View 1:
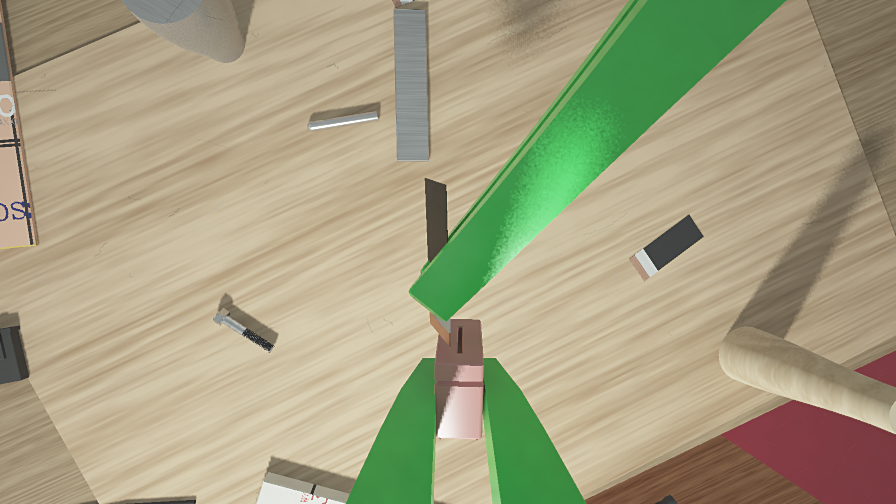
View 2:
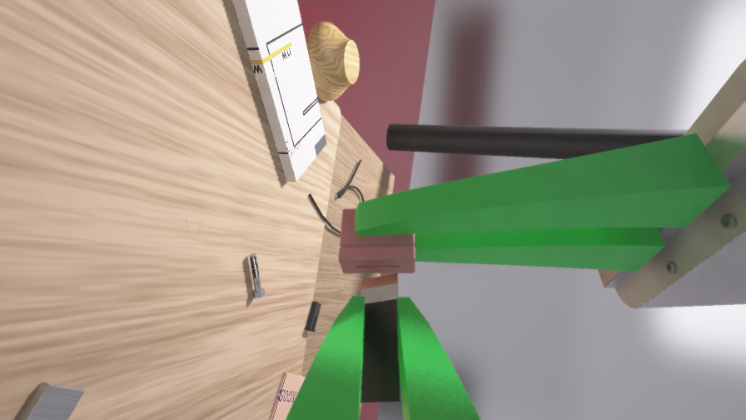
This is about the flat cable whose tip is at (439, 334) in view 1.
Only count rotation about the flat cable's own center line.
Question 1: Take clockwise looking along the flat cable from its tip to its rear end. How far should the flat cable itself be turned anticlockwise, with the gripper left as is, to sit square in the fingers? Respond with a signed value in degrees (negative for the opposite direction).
29.0

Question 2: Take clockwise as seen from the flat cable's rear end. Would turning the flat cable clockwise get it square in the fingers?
Yes

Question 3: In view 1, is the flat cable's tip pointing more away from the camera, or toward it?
Away

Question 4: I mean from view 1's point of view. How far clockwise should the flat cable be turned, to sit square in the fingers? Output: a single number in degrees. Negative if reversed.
29.0
